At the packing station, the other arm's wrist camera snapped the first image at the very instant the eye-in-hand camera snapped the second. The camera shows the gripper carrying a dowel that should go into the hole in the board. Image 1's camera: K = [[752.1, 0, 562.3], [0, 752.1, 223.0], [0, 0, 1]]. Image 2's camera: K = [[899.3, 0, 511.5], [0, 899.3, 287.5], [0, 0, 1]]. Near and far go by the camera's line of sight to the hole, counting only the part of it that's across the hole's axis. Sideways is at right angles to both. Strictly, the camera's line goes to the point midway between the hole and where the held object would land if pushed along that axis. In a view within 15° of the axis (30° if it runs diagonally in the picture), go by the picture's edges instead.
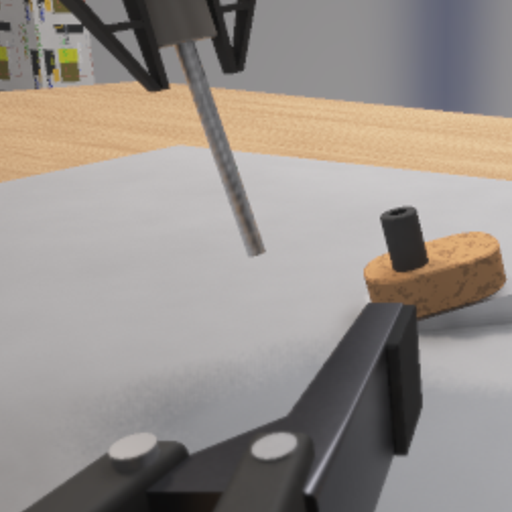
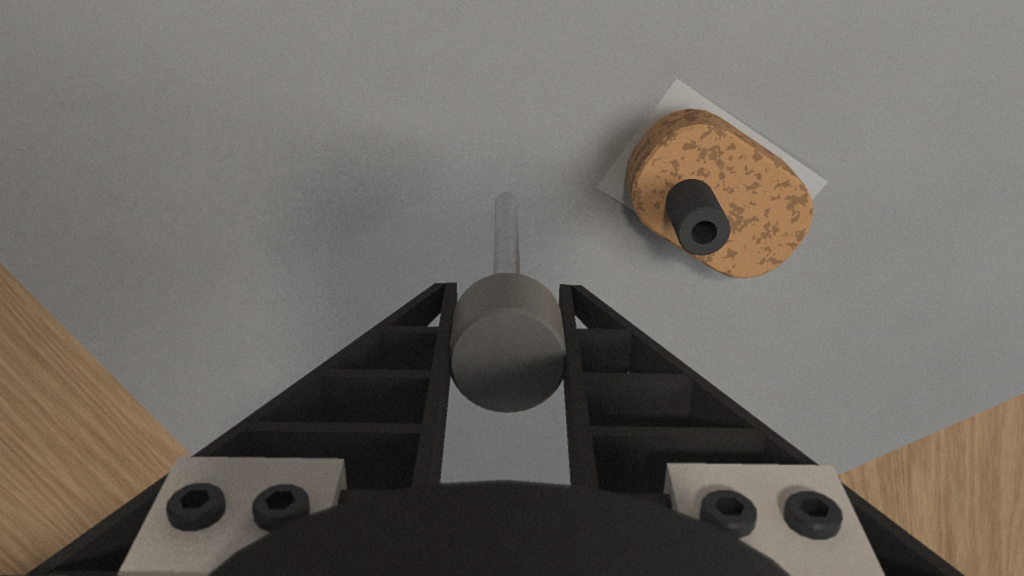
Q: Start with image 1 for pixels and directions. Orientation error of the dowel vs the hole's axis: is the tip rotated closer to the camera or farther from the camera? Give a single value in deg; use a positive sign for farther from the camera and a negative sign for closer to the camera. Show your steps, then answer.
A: If it were straight, the dowel would be seen about 73° from end-on
It's seen about 77° from end-on
Its tail end leans 77 - 73 = 4° farther from the camera, so its tip points closer to the camera
So: -4

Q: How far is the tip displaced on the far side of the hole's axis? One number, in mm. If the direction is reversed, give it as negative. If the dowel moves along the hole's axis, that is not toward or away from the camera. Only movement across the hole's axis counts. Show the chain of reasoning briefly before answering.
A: Image 1: tip at (257, 253), hole at (398, 212)
Image 2: tip at (506, 202), hole at (704, 232)
Let g be the gap along the axis, d the offset away from image 1's camera, and s the offset to the right in image 1
s ≈ -38.8 mm
In image 1 it looks -2.1 mm out along the axis: 0.96 g + 0.28 d + 0.03 s = -2.1
In image 2 it looks -32.3 mm across the axis (right is positive): 0.86 d + 0.51 s = -32.3
Solving: g = 3.3 mm, d = -14.5 mm
So: -14.5

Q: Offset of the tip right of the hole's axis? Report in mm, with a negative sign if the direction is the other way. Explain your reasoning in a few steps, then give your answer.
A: Tip at (257, 253), hole at (398, 212)
Gap along the axis ≈ 3.0 mm
Pushed straight in, it lands at (260, 264)
Its miss has a component of 146.0 px left
Scale that way ≈ 3.76 px/mm
Offset = 146.0 / 3.76 = 38.8 mm
So: -38.8

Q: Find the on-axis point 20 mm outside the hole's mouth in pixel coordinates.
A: (381, 146)

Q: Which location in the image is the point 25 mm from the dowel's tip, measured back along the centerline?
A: (225, 161)

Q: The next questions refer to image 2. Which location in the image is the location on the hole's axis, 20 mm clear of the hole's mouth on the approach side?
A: (724, 276)

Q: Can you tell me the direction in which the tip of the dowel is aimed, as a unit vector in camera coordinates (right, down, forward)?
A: [-0.01, -0.40, 0.92]

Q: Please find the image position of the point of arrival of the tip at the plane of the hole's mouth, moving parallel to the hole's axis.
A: (506, 196)

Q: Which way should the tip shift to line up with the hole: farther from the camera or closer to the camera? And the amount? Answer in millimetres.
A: 18.3 mm farther

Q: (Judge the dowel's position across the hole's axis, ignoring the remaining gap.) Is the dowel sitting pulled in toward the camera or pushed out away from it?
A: Pulled in toward the camera, 18.3 mm.
